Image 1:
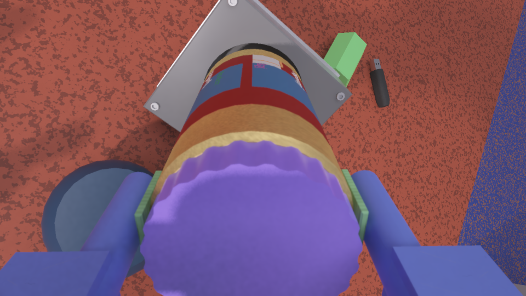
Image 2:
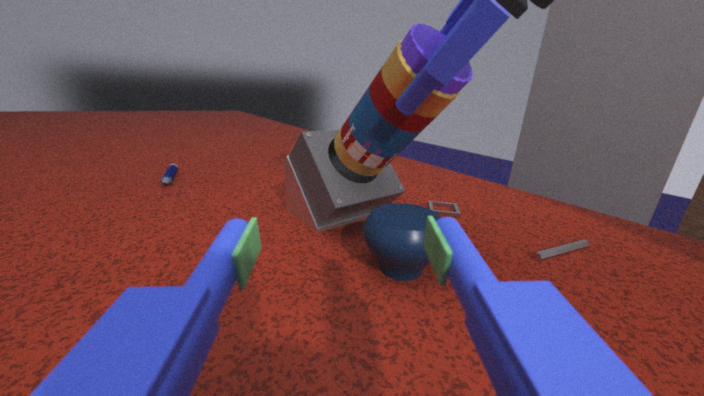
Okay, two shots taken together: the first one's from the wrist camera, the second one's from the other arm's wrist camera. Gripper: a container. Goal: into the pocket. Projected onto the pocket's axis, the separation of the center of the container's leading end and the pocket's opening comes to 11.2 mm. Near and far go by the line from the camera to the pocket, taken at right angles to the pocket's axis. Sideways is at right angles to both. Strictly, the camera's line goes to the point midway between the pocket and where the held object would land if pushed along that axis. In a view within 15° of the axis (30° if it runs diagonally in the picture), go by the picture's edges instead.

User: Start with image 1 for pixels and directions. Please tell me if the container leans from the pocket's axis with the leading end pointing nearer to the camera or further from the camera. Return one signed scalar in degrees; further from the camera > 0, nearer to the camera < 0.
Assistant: 0
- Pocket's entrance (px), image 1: (253, 94)
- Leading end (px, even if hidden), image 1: (253, 100)
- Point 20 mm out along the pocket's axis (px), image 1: (253, 105)
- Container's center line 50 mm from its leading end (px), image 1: (253, 137)
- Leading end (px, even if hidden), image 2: (359, 152)
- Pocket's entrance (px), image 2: (354, 158)
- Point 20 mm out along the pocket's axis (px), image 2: (363, 147)
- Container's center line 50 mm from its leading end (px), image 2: (385, 120)
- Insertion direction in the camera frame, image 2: [-0.46, 0.46, 0.76]
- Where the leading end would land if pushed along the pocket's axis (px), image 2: (354, 158)
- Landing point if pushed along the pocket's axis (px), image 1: (253, 94)
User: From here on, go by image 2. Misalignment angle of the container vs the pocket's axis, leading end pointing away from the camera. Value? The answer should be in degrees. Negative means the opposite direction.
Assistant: 0
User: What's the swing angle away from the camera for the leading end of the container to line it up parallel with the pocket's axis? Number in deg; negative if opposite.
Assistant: 0
